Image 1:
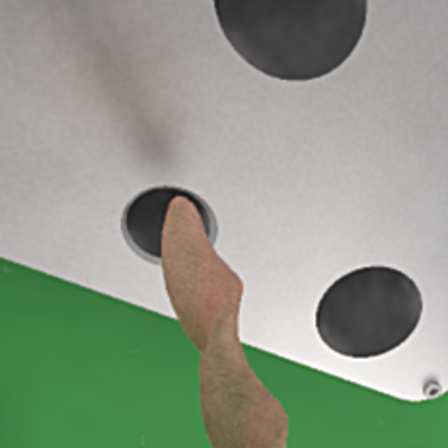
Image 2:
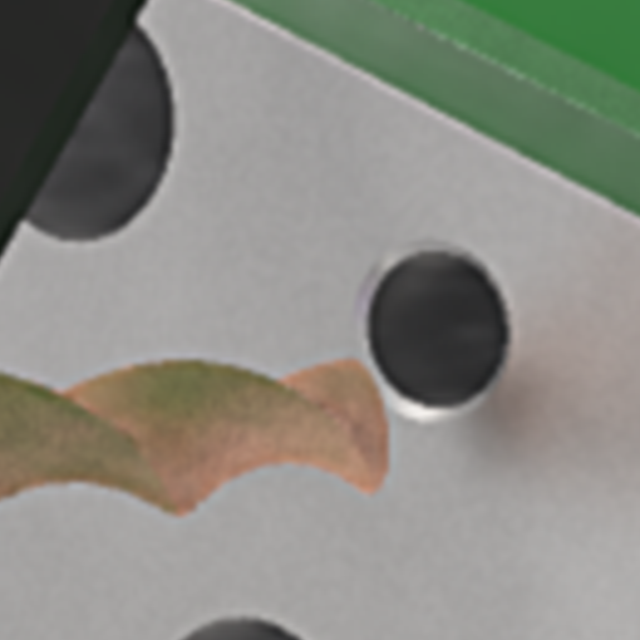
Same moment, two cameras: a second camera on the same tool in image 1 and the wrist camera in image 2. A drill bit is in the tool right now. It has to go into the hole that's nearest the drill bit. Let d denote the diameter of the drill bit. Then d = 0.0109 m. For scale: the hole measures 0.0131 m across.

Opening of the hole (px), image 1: x=170, y=228
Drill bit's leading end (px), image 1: x=186, y=227
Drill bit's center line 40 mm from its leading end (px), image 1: x=244, y=416
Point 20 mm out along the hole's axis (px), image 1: x=201, y=304
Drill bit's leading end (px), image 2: x=360, y=426
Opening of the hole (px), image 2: x=429, y=330
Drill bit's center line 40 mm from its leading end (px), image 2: x=58, y=446
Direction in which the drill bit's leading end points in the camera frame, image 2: [0.56, 0.03, 0.82]
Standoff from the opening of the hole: 10 mm
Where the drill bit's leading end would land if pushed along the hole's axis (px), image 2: x=426, y=414
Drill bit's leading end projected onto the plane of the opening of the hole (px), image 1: x=170, y=189
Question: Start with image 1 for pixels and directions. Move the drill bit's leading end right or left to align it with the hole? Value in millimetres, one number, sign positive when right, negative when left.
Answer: -2
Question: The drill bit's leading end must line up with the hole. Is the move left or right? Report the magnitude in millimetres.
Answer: Left, 2 mm
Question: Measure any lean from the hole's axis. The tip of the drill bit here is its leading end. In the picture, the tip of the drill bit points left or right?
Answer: right
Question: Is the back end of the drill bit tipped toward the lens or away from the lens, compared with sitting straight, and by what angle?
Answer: Away from the lens, 3°
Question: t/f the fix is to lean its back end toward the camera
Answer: true
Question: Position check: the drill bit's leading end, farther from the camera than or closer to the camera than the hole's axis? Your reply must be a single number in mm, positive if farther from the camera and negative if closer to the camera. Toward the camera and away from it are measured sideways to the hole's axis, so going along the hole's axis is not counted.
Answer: -6
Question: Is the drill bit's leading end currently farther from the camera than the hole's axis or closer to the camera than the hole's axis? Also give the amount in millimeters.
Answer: Closer, 6 mm
